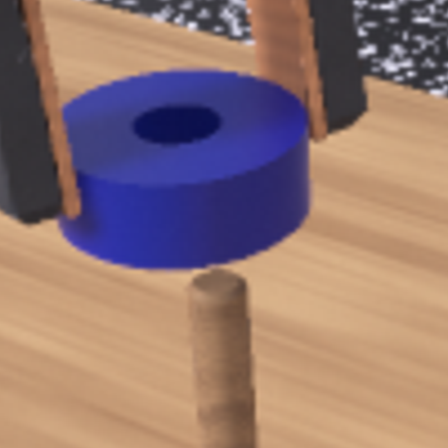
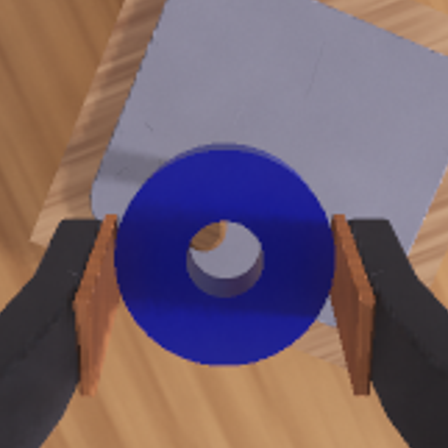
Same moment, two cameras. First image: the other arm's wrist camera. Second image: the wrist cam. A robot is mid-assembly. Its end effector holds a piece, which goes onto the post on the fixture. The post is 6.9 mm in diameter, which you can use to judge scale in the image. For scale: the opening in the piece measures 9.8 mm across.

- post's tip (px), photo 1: (216, 281)
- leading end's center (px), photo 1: (184, 208)
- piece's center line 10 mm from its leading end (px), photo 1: (177, 125)
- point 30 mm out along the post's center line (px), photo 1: (198, 35)
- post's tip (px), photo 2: (203, 230)
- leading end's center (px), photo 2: (225, 243)
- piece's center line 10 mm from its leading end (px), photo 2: (224, 259)
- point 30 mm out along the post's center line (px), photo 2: (196, 275)
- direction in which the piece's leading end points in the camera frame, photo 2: [0.01, -0.12, 0.99]
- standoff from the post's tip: 10.4 mm
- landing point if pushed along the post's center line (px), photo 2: (225, 230)
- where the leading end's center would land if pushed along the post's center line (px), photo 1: (190, 289)

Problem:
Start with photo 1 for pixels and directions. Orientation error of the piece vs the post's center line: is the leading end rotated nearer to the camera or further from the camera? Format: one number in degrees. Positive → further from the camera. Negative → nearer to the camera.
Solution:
-0.7

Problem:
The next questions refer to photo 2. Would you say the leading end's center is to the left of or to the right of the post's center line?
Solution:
right

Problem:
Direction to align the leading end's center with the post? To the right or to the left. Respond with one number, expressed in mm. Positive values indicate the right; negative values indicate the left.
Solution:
-3.3
